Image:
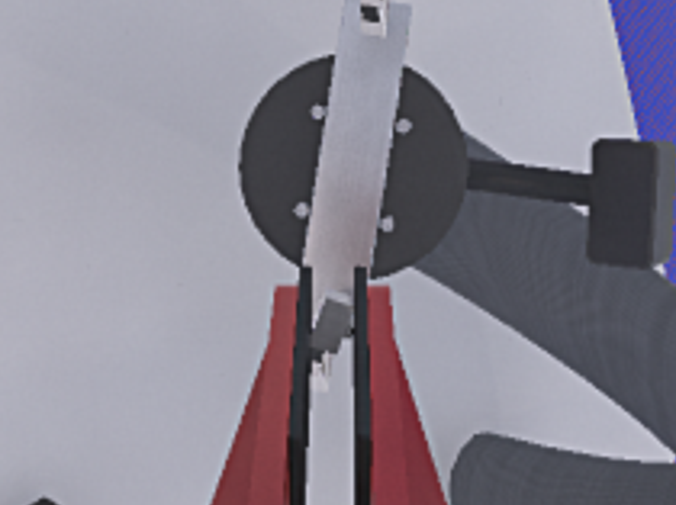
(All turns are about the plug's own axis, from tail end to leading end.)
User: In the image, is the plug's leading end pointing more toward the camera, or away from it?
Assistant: Away
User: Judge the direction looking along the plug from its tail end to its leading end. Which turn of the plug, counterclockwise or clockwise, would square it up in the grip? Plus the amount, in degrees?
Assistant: 20 degrees counterclockwise
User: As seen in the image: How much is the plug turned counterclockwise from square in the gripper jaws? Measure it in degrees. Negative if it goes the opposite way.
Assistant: -20
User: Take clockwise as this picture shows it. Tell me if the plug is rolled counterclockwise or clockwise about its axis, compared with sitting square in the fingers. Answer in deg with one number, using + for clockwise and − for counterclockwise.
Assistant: +20
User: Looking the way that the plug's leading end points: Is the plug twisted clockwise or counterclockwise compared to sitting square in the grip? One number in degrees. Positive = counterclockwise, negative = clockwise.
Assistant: -20
